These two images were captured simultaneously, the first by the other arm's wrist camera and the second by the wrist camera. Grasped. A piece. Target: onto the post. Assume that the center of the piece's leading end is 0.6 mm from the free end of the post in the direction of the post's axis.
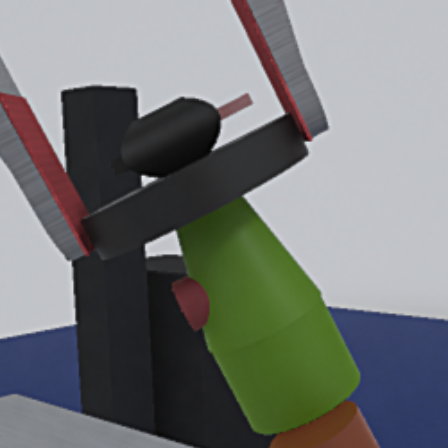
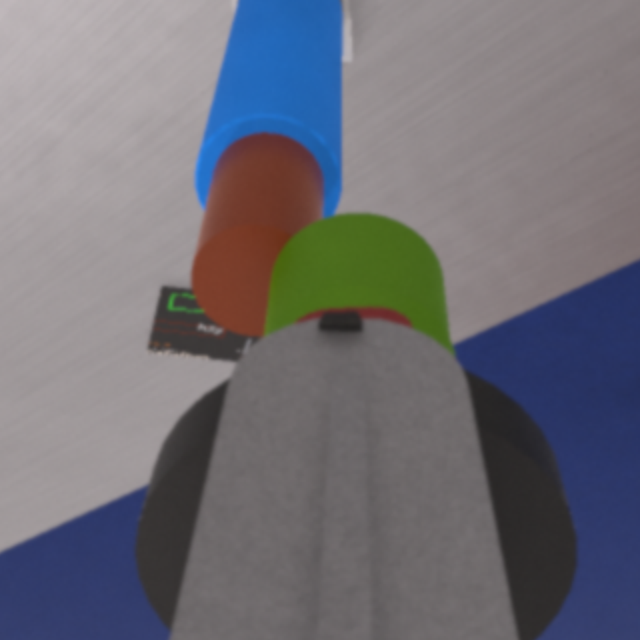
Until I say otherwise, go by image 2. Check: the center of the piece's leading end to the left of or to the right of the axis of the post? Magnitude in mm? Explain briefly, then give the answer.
Leading end at (357, 288), post at (255, 282)
Gap along the axis ≈ 0.6 mm
Pushed straight on, it lands at (357, 286)
Its miss has a component of 101.5 px to the right
Scale that way ≈ 6.29 px/mm
Offset = 101.5 / 6.29 = 16.1 mm
So: 16.1 mm right

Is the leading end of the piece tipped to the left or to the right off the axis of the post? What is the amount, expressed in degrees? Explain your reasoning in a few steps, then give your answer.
Leading end at (357, 288)
10 mm back along its center line: (357, 324)
If it were straight, that would be at (358, 323)
The difference has a component of 0.7 px to the left
At about 6.59 px/mm, that's 0.7 / 6.59 = 0.1 mm
Its tail end leans asin(0.1 / 10) = 1° that way, so its leading end points to the right
So: 1° right
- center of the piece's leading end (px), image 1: (306, 400)
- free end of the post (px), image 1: (313, 428)
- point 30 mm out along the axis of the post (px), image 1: (244, 304)
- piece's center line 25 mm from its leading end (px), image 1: (257, 305)
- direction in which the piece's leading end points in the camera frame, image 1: [0.45, 0.87, 0.18]
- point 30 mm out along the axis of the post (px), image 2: (241, 396)
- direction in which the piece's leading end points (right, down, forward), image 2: [0.01, -0.63, 0.77]
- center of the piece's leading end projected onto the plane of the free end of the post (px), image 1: (307, 402)
